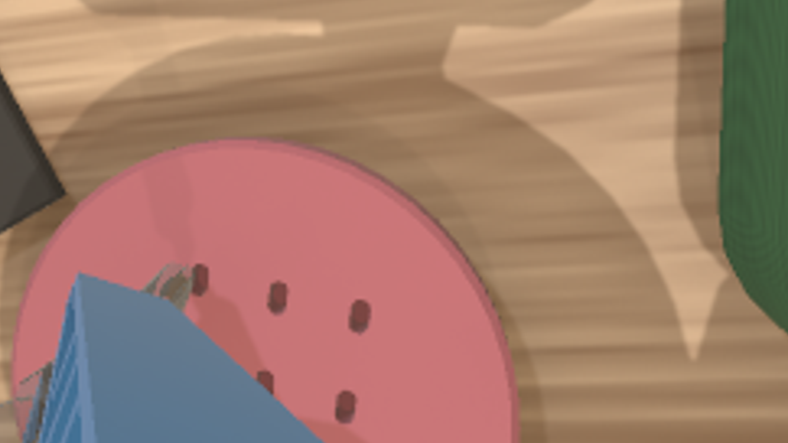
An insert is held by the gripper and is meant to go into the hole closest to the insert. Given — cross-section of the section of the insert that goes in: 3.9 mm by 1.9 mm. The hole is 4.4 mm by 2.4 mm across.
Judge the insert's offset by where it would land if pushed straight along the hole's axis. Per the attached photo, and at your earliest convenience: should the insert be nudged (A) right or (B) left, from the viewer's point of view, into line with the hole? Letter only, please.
A
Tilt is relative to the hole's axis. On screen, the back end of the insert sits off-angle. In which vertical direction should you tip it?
Up
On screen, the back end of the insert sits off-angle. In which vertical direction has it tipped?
Down
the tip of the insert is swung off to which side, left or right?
right
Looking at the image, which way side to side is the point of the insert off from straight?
Right
